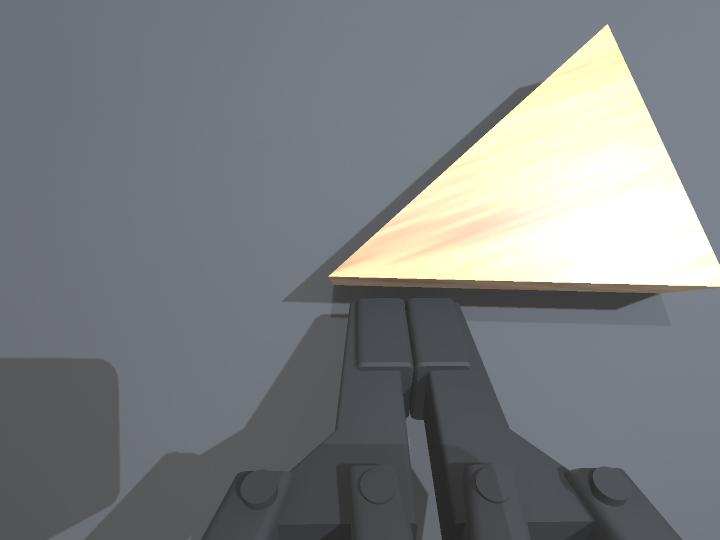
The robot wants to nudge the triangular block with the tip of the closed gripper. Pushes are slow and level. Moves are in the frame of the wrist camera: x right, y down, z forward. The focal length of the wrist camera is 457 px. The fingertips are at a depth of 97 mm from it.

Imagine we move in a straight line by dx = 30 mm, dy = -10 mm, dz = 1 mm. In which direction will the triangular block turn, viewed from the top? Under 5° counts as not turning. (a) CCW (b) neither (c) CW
b

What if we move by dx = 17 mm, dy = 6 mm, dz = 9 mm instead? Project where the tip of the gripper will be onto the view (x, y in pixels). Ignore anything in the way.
(470, 344)
